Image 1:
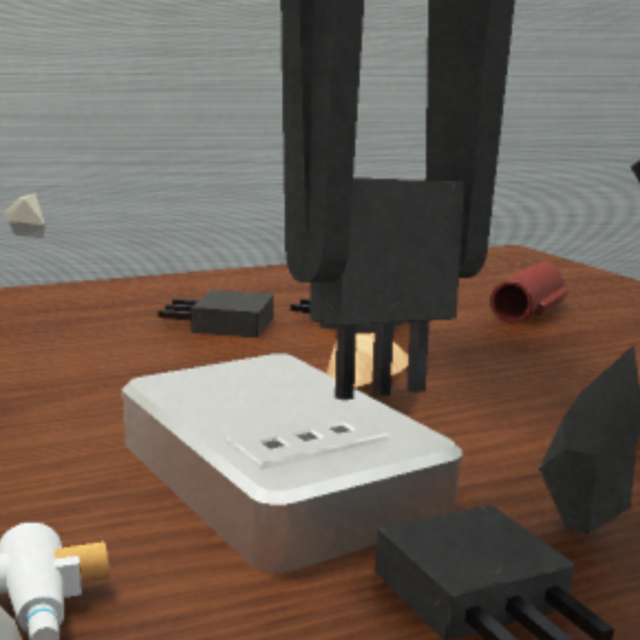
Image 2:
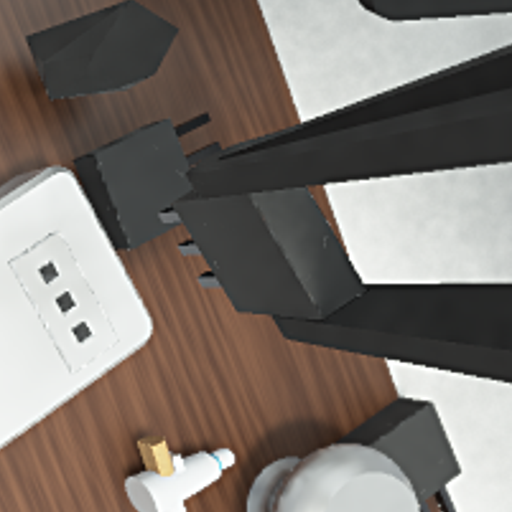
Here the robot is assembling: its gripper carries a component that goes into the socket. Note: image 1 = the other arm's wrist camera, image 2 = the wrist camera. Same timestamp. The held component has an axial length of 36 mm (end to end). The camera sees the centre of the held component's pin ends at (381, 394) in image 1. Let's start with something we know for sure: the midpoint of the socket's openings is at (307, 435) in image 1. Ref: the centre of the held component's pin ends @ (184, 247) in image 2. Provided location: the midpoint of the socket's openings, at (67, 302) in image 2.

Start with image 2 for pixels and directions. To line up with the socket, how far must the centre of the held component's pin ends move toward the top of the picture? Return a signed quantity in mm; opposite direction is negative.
-12.0

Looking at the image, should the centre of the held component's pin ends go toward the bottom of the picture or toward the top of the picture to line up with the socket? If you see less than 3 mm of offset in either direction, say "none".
Down
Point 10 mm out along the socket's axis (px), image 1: (309, 388)

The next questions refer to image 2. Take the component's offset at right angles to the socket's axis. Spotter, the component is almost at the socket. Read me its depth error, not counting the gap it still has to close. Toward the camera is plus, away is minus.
-17.5 mm

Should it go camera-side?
Yes.
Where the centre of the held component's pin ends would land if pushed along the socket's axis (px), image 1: (375, 474)
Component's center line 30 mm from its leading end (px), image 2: (281, 242)
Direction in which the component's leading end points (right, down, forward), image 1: [-0.01, 0.98, 0.21]
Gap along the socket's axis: 15.7 mm
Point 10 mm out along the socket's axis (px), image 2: (93, 304)

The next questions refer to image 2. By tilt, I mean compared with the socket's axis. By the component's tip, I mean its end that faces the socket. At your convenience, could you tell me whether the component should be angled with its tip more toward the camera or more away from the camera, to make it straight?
Toward

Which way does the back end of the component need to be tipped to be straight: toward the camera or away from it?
The back end needs to be tipped away from the camera.

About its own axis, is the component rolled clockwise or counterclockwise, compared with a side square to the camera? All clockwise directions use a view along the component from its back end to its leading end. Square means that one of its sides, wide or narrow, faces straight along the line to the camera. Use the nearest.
Counterclockwise
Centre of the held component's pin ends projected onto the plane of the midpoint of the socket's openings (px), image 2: (135, 250)

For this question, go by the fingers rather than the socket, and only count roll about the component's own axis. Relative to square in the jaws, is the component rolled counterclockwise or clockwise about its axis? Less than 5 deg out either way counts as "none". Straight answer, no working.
none
